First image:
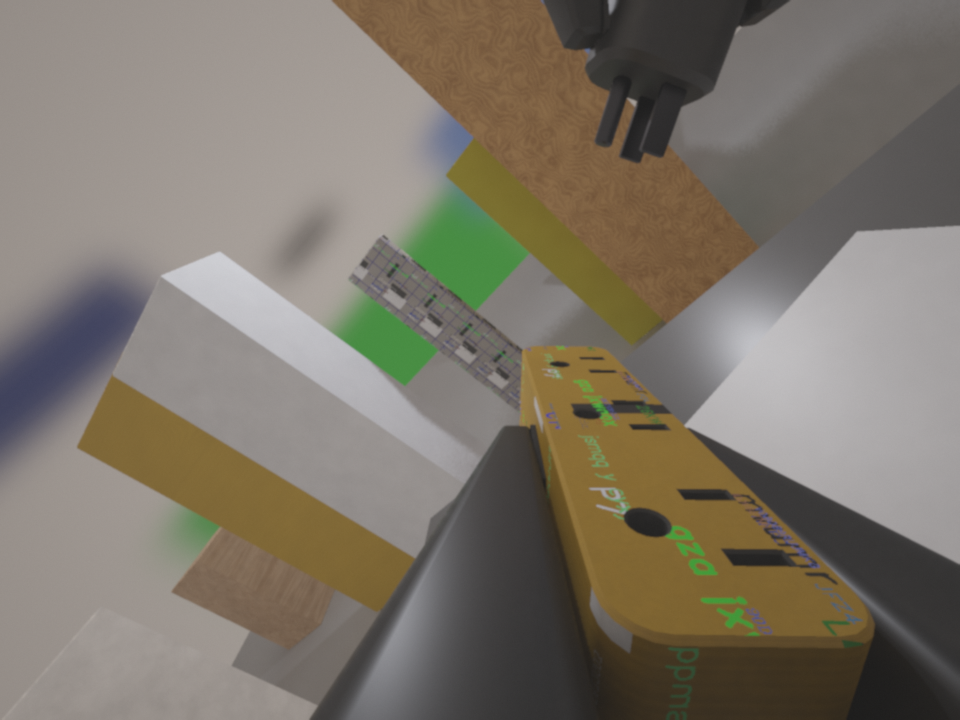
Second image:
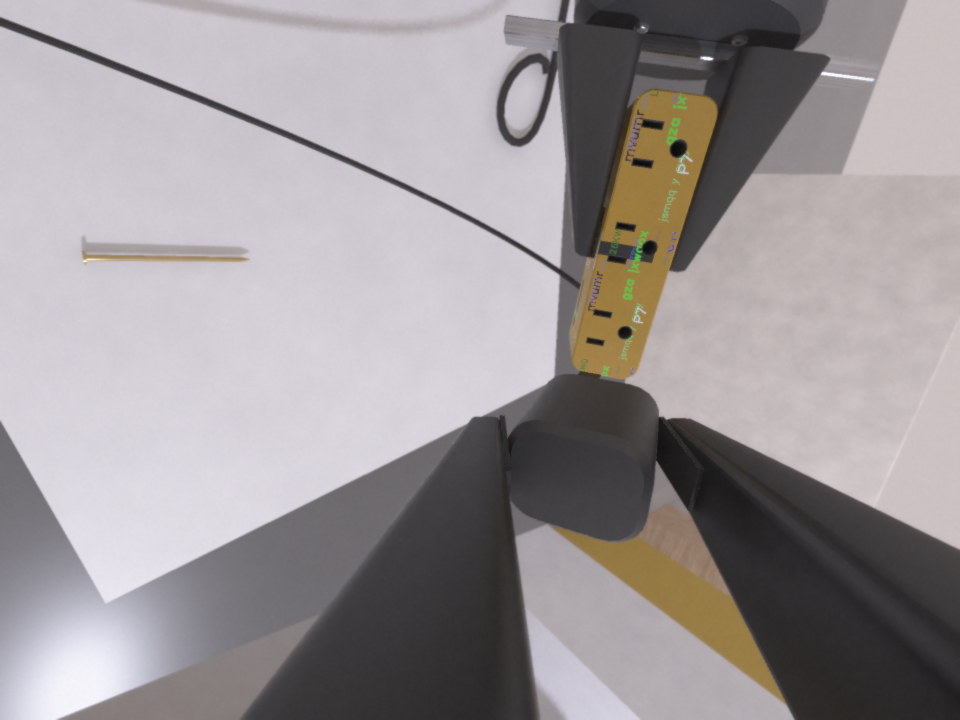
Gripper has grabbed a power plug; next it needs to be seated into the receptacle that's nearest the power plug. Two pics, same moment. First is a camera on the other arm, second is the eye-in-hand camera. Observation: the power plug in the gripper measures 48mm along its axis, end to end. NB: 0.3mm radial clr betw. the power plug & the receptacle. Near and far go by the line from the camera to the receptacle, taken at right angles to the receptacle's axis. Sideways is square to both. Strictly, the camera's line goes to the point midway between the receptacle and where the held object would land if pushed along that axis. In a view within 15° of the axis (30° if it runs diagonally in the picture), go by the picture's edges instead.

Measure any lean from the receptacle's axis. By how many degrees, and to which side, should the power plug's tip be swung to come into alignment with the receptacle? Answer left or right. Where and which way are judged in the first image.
14 degrees, right
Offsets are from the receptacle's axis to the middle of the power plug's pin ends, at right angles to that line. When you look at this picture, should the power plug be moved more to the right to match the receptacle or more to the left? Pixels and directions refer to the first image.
left
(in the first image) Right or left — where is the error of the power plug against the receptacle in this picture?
Right
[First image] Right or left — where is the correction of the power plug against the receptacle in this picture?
Left
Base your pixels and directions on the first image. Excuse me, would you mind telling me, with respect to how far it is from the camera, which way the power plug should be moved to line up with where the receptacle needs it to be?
Nearer the camera
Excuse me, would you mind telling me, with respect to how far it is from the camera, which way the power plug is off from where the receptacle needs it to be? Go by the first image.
Too far from the camera
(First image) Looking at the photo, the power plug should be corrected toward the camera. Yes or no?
Yes
